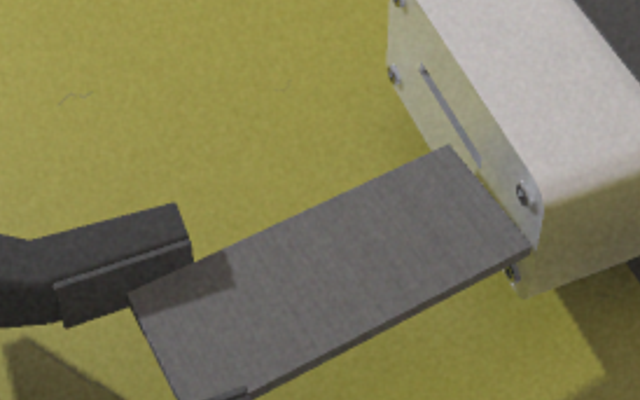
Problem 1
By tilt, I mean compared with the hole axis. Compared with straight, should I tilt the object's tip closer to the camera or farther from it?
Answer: Closer to the camera.
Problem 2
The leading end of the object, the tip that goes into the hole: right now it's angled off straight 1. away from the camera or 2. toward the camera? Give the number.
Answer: 1
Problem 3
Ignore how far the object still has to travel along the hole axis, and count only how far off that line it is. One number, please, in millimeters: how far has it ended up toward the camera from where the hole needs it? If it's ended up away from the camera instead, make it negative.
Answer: +11.5 mm
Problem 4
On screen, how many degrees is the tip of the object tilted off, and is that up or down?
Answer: 6.0°, up
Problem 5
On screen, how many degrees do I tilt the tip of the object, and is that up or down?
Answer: 6.0°, down
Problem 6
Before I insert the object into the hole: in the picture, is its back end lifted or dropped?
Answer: Dropped
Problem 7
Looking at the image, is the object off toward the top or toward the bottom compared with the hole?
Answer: It's off toward the bottom of the image.
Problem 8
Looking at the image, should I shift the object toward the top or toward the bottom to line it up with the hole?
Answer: Shift it toward the top of the image.
